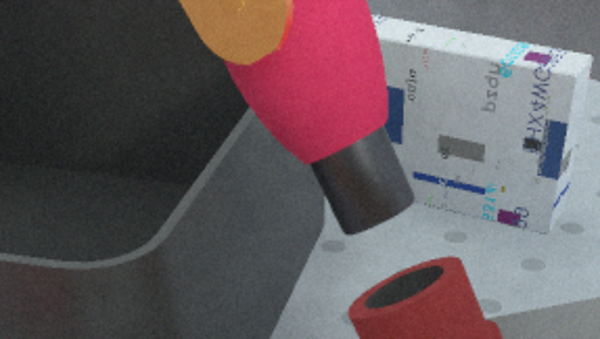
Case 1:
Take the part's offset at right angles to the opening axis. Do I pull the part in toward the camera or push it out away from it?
Push it out away from the camera, 2.5 mm.
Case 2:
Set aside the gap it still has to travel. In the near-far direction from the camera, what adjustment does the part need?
Move it farther from the camera.
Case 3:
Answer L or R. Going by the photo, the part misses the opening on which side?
R
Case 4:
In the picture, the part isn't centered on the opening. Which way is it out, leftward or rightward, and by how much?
Rightward, 1.3 mm
